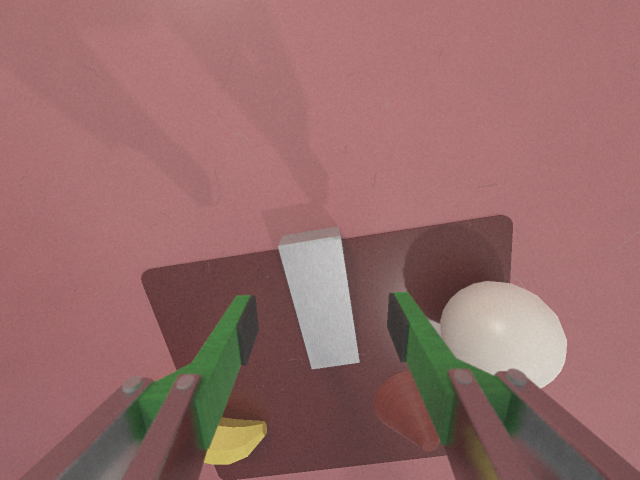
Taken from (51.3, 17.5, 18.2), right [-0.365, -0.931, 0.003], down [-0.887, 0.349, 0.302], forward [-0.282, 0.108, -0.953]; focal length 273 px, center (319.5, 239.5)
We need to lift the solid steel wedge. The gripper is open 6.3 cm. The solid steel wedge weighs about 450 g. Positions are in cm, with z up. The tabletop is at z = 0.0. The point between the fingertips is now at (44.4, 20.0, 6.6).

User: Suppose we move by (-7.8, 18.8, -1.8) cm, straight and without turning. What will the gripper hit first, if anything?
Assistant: Nothing

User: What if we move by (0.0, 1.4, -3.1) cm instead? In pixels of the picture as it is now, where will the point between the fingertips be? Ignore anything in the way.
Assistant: (300, 289)

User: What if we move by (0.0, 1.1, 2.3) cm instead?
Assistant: (298, 350)
